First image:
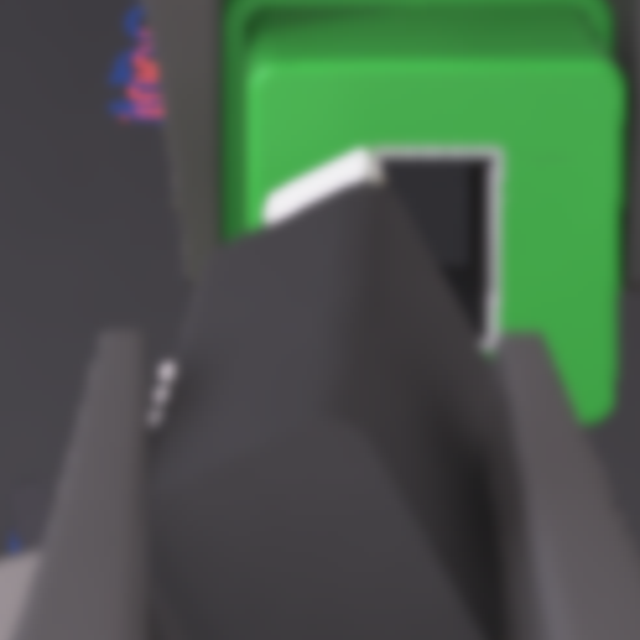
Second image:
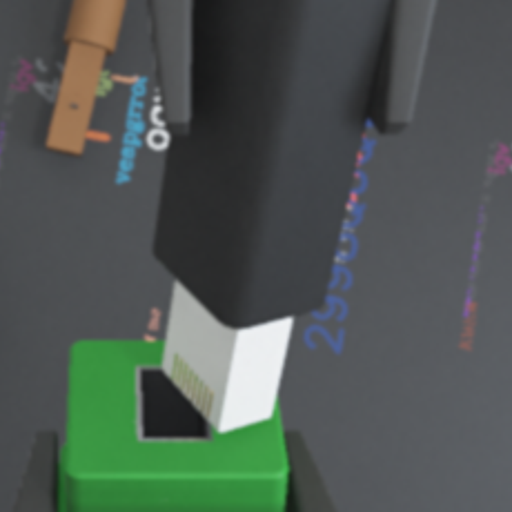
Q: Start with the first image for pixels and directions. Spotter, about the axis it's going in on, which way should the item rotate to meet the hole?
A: Clockwise
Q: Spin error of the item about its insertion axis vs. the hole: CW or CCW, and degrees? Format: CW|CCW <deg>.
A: CCW 29
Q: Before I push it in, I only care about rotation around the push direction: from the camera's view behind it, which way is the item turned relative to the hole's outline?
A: Counterclockwise
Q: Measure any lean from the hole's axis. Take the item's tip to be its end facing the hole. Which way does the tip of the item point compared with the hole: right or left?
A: Right
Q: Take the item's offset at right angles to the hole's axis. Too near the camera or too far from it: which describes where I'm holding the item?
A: Too near the camera.
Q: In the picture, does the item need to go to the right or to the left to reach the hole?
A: It needs to go to the right.
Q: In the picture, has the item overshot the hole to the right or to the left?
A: It has overshot to the left.
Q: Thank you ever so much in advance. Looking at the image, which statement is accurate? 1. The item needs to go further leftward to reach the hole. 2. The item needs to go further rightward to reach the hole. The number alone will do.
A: 2
